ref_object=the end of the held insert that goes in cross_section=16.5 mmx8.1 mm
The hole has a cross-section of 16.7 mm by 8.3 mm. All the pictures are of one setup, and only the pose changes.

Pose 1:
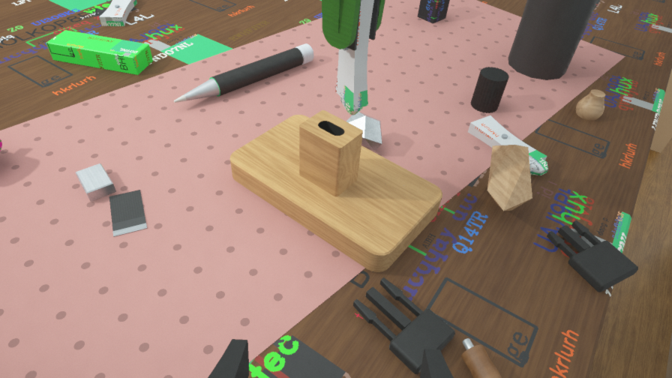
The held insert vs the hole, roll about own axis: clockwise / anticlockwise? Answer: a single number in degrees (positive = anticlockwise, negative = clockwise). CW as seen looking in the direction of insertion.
-24

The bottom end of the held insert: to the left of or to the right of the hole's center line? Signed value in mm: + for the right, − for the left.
10

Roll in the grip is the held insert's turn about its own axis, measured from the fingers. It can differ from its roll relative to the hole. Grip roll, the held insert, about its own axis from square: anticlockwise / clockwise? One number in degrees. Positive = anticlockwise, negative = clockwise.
-24

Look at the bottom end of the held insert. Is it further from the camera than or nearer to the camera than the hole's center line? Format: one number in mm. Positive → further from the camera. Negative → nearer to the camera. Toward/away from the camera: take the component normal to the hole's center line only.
7

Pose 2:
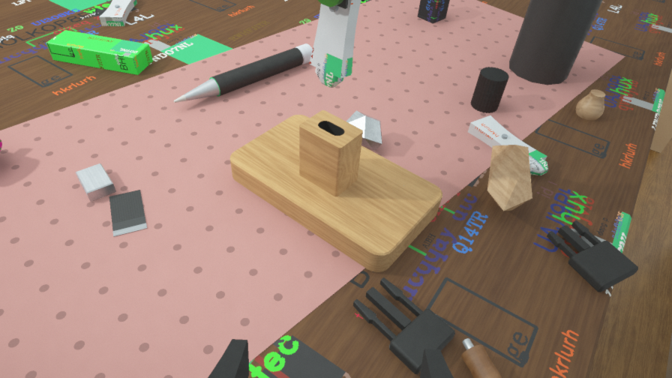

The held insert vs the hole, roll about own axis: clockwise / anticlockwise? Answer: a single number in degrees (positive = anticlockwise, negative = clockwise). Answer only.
-2

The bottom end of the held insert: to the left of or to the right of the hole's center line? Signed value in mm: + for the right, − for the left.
-3

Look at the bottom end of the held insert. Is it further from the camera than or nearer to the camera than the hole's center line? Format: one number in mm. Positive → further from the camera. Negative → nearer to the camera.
-1

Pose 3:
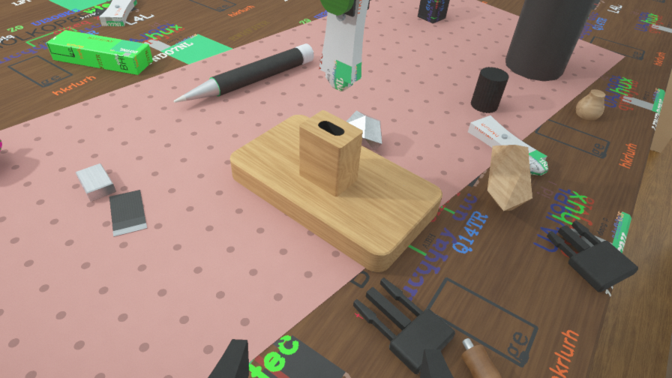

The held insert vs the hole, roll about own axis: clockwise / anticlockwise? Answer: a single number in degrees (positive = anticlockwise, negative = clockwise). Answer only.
0

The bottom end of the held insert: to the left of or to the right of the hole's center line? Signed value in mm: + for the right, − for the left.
2

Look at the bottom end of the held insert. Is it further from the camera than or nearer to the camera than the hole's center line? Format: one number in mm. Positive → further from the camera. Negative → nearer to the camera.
3

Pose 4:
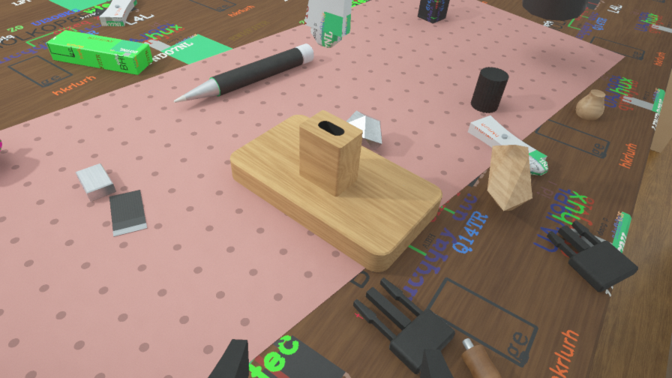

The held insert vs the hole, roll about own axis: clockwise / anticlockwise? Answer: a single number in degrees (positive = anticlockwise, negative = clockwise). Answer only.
9

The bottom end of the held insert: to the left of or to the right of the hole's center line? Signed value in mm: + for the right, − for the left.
-6

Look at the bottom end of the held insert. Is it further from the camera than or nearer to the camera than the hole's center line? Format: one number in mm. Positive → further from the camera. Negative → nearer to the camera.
5

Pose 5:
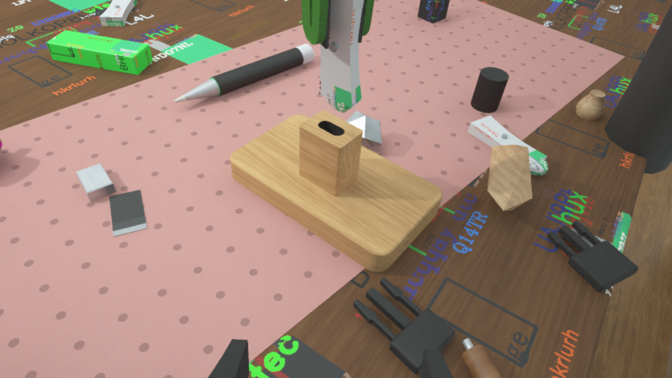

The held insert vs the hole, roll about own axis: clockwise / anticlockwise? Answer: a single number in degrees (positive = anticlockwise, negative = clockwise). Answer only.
4

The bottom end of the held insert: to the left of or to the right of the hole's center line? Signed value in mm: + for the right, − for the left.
4

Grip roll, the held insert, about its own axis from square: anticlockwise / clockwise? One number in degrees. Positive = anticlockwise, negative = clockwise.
29

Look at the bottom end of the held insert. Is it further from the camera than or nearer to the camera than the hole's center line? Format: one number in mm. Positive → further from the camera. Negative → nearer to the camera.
-3

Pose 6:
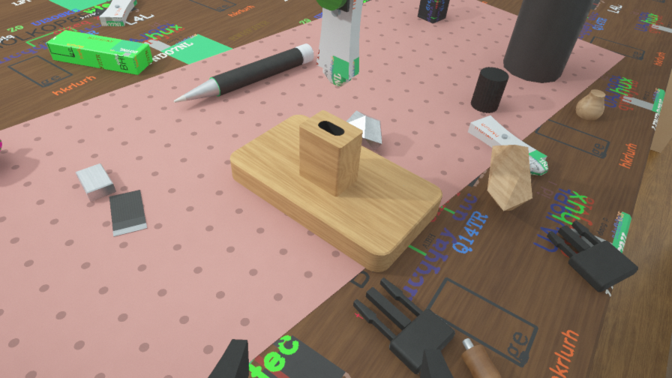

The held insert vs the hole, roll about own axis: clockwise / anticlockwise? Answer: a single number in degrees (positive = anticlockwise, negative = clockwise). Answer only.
0

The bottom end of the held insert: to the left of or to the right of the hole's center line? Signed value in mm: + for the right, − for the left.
1

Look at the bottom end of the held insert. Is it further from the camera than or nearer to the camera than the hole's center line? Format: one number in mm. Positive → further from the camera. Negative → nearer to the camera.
2

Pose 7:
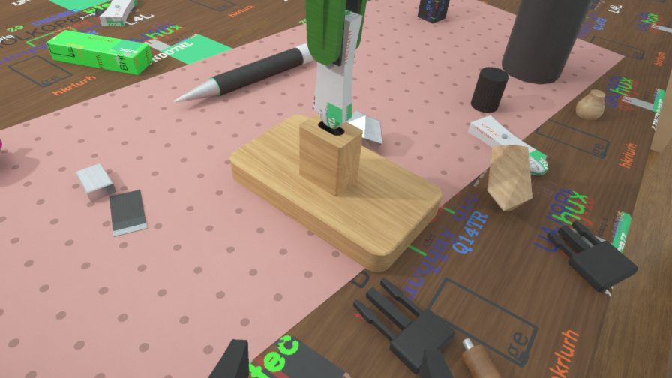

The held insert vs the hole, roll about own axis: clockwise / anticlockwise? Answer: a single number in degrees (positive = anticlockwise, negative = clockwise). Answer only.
0

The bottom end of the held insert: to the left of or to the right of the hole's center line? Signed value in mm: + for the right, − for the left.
0

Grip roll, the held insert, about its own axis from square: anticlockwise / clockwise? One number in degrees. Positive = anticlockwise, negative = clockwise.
0

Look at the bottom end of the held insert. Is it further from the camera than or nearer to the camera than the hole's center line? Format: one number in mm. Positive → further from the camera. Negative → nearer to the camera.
0

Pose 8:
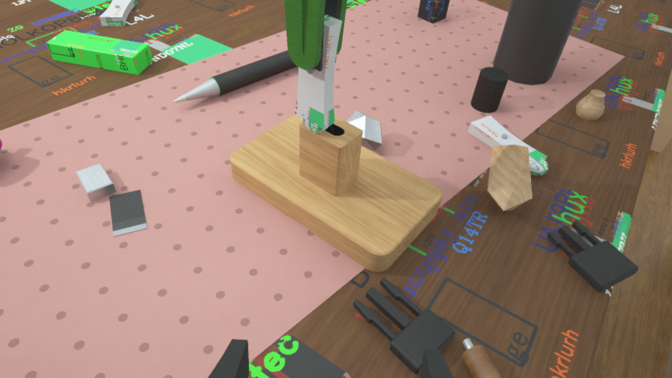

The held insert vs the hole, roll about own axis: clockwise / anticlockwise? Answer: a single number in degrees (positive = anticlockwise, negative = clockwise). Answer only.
0

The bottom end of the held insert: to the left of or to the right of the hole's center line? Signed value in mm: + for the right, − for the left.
-9

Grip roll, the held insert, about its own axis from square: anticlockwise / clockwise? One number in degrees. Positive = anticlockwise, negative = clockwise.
0

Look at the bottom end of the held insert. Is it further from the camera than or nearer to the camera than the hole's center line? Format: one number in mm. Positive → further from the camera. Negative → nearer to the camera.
-3
